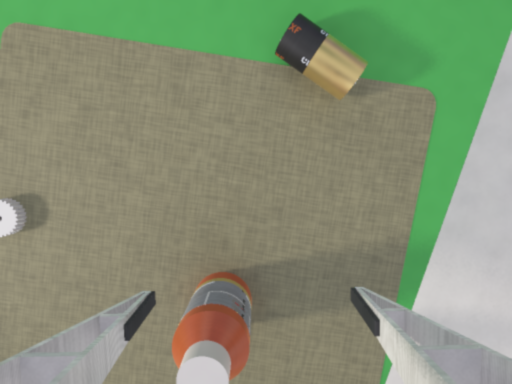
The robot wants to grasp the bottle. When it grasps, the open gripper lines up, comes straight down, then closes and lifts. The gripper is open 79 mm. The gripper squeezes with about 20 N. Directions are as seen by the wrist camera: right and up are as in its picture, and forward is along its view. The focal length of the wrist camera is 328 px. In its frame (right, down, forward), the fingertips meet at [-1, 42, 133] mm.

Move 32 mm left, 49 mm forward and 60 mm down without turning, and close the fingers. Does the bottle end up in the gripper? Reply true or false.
true
